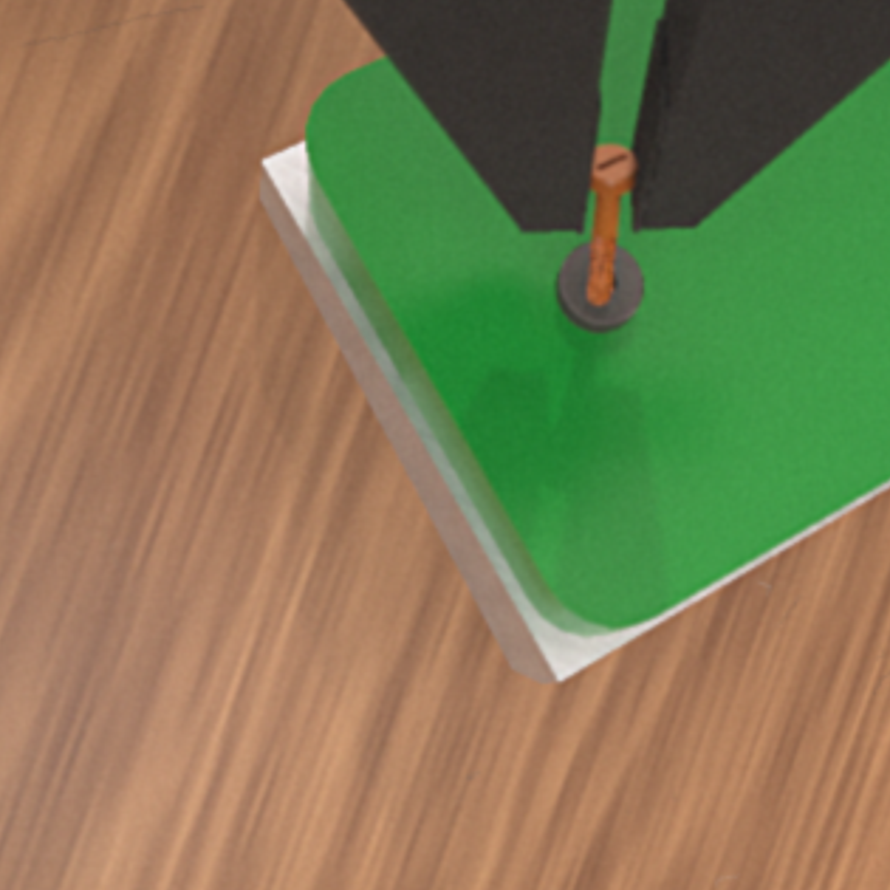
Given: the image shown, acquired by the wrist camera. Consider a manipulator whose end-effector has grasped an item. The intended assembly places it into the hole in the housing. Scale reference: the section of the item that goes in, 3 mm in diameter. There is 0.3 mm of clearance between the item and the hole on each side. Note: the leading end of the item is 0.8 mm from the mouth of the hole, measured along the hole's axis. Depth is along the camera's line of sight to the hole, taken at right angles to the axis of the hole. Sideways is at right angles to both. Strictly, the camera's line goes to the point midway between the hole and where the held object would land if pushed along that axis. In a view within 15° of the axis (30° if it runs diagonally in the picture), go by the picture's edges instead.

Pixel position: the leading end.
[598, 296]
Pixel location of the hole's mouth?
[603, 281]
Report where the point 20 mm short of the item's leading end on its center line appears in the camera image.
[610, 172]
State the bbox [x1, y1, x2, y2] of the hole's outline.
[588, 267, 617, 295]
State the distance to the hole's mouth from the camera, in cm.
14.7 cm
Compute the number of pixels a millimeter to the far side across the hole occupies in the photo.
7.4
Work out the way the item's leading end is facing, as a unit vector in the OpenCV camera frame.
[-0.03, 0.39, 0.92]
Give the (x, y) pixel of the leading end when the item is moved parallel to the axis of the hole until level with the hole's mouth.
[597, 298]
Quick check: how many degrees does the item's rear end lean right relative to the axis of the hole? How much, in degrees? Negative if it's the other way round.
-17
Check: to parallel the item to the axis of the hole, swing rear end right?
yes
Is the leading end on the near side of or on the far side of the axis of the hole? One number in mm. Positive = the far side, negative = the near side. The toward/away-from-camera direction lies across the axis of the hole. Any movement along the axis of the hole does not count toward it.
-2.3
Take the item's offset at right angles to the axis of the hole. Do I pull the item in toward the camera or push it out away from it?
Push it out away from the camera, 2.3 mm.
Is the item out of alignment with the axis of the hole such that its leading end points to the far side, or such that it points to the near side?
near side
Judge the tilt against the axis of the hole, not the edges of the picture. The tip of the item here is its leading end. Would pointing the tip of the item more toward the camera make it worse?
Yes
